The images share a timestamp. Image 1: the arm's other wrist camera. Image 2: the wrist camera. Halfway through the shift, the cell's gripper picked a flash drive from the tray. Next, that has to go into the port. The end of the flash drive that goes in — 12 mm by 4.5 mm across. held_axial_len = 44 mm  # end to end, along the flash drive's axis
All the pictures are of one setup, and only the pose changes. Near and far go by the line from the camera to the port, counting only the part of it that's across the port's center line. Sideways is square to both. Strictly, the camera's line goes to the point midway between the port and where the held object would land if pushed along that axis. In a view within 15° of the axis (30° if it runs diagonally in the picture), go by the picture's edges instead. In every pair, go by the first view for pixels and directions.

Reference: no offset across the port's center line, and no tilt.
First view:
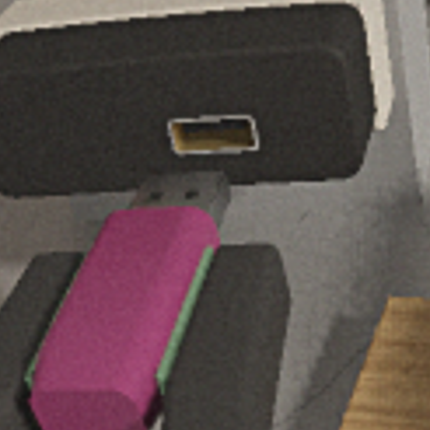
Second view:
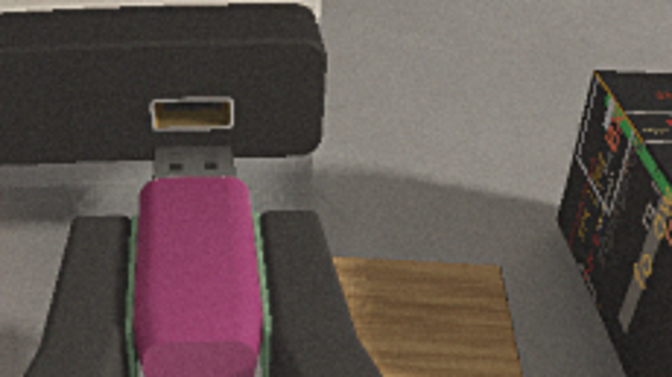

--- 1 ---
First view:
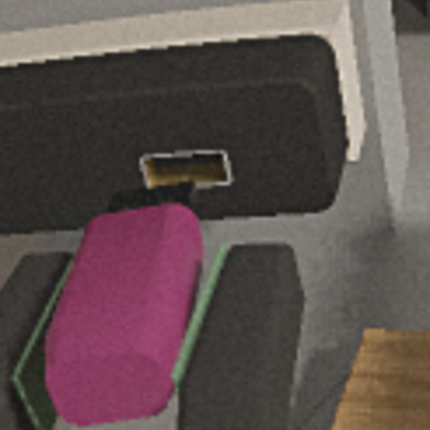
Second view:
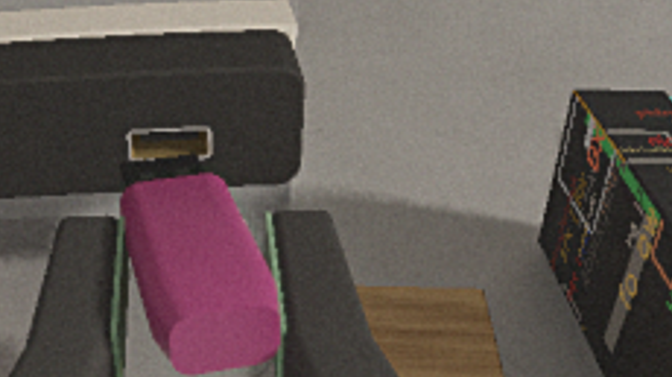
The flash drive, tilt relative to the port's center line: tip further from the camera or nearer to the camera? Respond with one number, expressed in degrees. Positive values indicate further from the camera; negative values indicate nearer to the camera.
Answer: 10

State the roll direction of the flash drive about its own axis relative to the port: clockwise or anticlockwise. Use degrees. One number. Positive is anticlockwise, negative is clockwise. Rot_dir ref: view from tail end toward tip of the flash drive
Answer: 0

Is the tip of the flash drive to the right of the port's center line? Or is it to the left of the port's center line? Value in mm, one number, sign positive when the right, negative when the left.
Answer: -2

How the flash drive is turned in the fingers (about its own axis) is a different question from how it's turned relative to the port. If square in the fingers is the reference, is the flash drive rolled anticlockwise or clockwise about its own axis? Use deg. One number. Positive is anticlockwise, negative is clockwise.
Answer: 1
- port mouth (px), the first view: (185, 170)
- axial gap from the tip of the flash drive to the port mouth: 9 mm
